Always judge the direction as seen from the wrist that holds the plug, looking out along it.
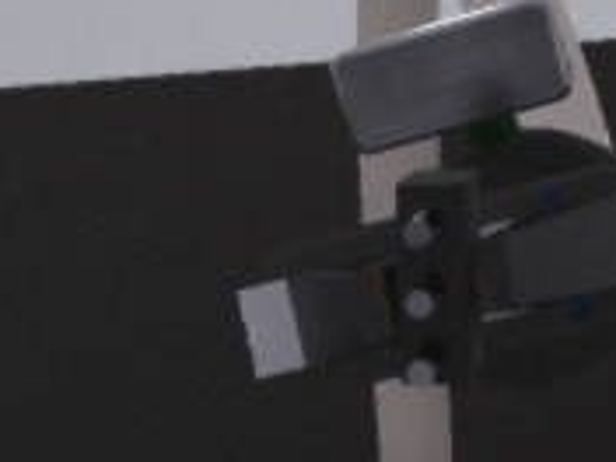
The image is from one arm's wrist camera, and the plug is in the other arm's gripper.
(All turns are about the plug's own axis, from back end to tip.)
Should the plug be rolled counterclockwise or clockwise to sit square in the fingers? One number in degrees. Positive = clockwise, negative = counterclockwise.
14
